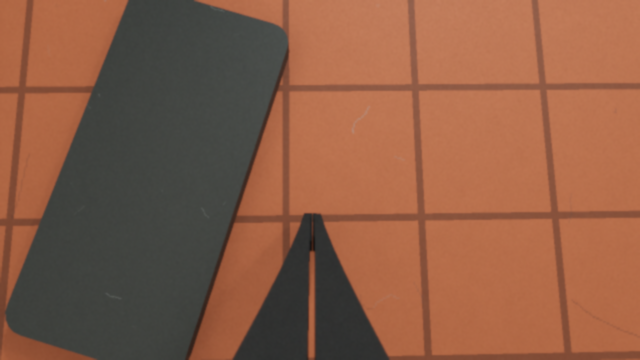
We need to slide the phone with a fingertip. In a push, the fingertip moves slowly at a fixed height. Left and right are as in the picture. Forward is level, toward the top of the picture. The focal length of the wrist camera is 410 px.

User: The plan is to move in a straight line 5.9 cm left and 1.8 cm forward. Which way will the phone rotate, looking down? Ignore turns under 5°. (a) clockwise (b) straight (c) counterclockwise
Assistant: b

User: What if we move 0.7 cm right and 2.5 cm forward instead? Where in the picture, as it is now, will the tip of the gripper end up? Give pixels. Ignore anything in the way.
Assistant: [331, 152]

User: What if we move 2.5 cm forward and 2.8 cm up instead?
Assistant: [312, 134]

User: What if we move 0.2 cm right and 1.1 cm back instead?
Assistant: [318, 246]
